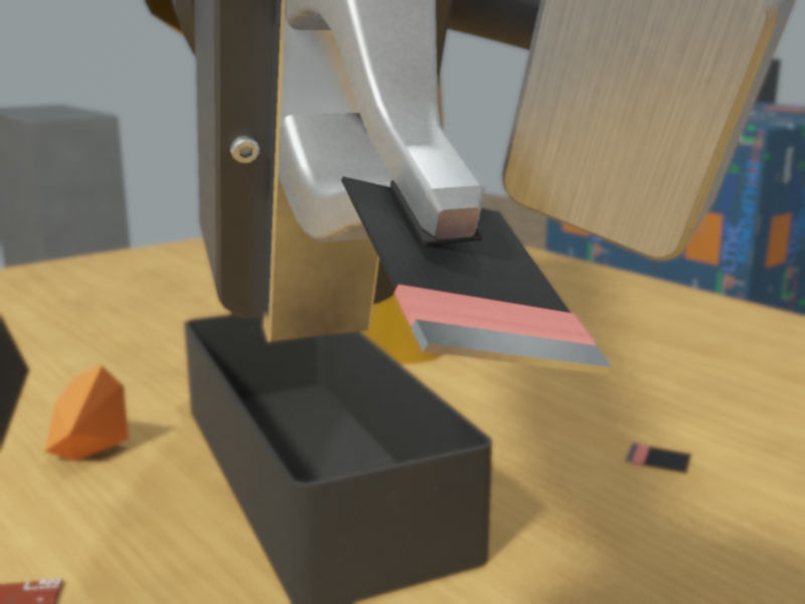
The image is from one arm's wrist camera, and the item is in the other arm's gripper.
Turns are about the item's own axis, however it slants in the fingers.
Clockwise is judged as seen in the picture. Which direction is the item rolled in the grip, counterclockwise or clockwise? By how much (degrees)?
17.0° clockwise
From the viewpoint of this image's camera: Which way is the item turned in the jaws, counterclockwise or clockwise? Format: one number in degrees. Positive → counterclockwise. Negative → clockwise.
-17.0
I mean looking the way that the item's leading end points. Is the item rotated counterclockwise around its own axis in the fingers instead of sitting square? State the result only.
Yes
